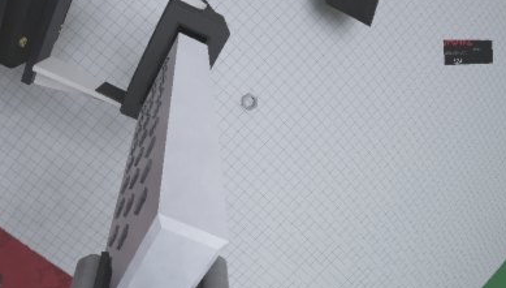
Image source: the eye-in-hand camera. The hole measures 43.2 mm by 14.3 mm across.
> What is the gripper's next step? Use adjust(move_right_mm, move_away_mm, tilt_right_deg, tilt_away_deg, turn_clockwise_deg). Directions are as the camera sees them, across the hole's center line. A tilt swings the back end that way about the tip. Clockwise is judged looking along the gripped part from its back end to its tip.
adjust(-0.2, 0.5, 0, 0, 0)
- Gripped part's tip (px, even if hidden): x=172, y=79
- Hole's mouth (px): x=172, y=72
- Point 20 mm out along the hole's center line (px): x=170, y=86
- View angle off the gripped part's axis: 19°
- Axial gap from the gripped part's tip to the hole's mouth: 11 mm
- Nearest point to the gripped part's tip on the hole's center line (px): x=171, y=80
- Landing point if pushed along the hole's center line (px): x=173, y=71
